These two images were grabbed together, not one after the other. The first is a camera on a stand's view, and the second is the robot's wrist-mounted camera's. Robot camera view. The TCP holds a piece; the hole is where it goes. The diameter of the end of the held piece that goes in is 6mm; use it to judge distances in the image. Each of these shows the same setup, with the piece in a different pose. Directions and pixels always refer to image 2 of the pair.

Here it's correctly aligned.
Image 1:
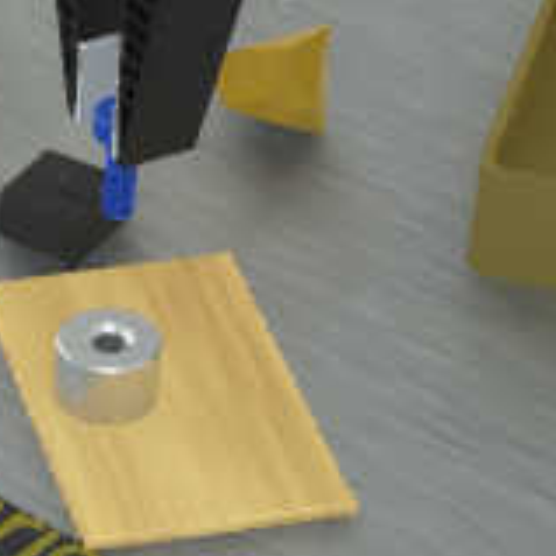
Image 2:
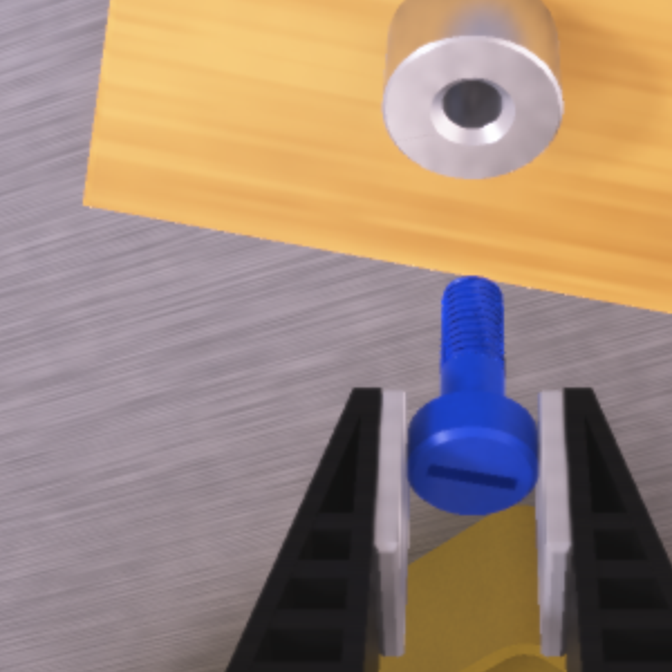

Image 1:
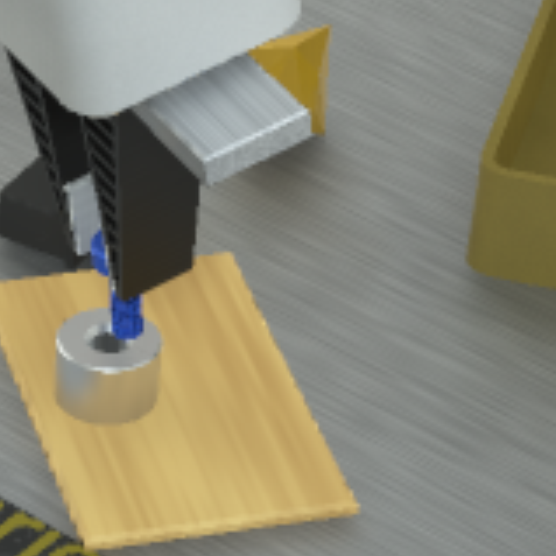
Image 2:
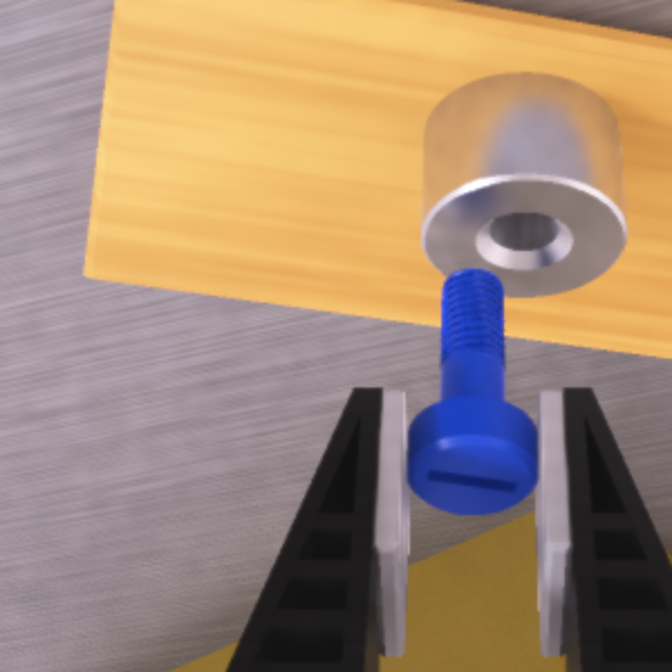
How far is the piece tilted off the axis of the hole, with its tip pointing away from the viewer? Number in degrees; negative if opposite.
7
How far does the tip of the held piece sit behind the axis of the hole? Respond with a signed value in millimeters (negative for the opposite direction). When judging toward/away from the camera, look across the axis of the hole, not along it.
0.8
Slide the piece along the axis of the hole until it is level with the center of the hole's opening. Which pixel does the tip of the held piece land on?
(472, 247)

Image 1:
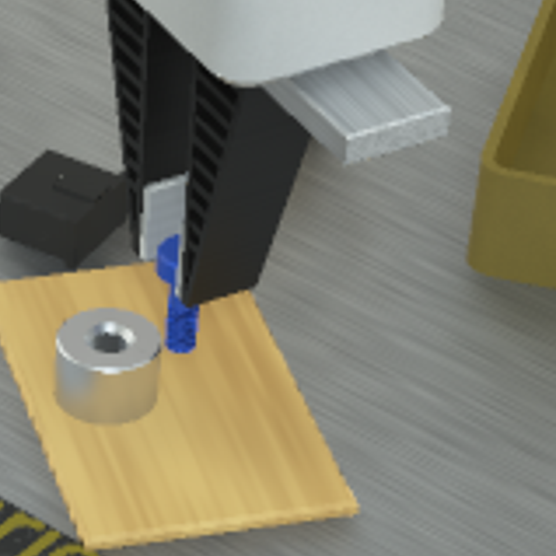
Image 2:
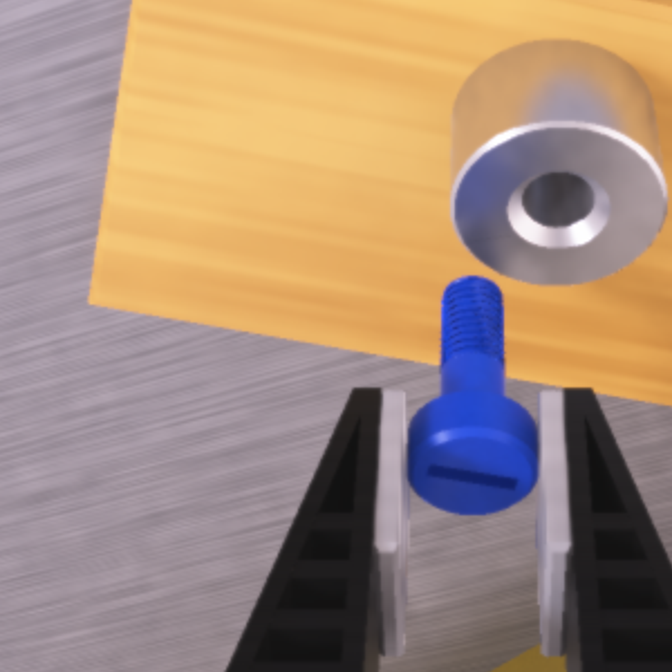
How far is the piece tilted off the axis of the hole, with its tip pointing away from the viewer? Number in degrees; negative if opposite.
0
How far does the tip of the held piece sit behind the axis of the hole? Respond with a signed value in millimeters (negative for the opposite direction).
10.5
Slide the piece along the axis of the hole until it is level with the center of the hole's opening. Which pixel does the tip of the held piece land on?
(472, 295)

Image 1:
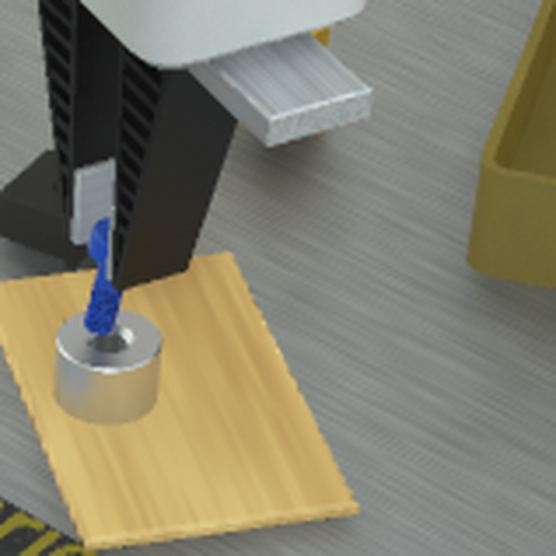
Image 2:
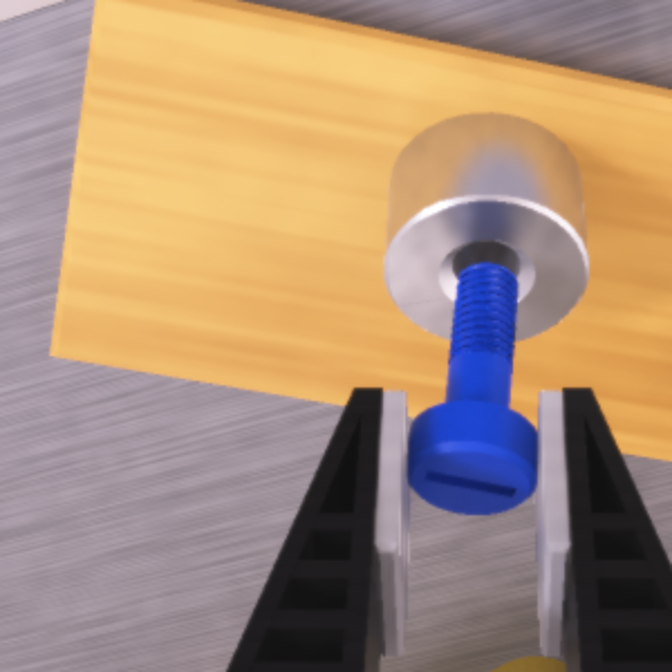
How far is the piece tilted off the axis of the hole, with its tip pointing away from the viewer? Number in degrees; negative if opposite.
-8
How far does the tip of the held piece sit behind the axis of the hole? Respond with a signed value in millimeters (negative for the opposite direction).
-2.6
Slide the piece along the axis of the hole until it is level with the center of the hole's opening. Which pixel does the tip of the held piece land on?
(487, 256)

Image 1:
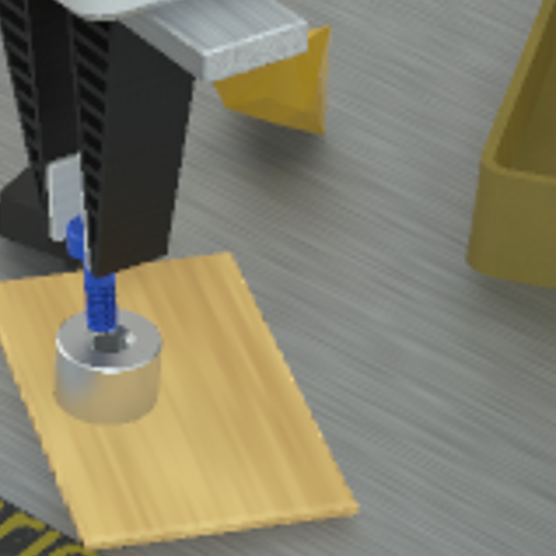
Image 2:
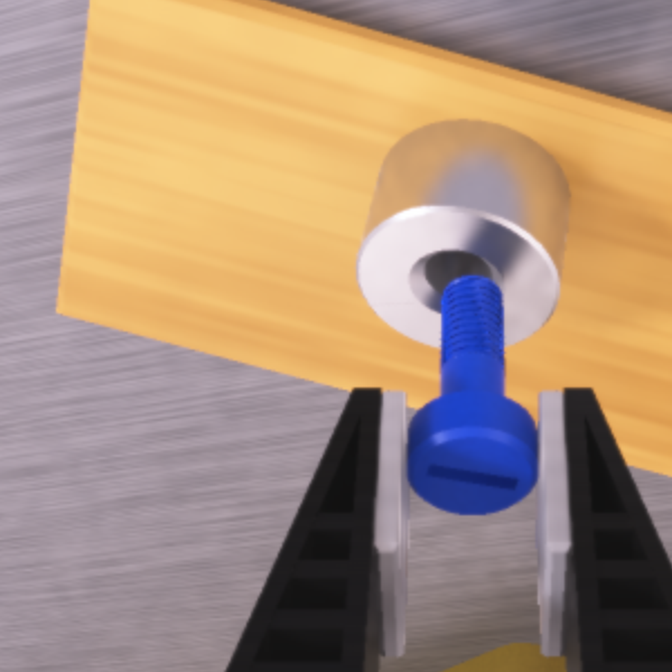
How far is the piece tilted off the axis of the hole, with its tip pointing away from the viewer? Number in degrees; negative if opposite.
3
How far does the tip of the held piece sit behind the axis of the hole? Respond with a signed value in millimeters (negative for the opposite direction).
-0.9
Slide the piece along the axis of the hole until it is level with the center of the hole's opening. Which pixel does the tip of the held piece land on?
(475, 281)

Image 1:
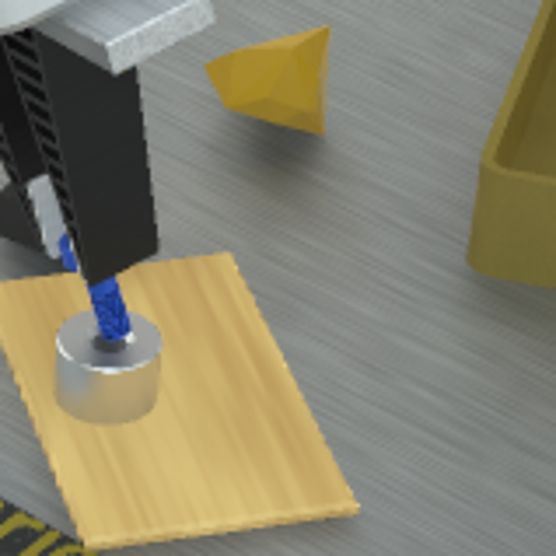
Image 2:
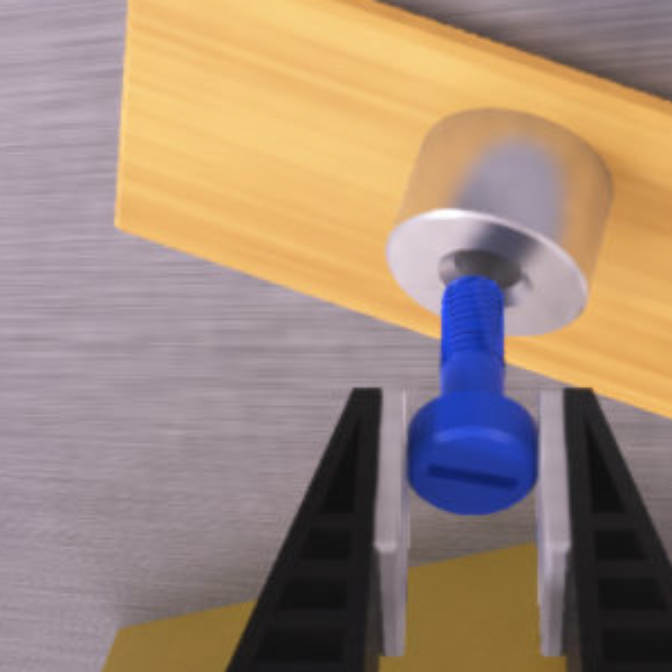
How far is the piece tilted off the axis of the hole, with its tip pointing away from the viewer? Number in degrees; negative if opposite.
15
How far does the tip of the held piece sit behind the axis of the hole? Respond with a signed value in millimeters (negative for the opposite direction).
1.2
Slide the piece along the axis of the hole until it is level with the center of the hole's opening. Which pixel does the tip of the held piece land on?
(476, 283)
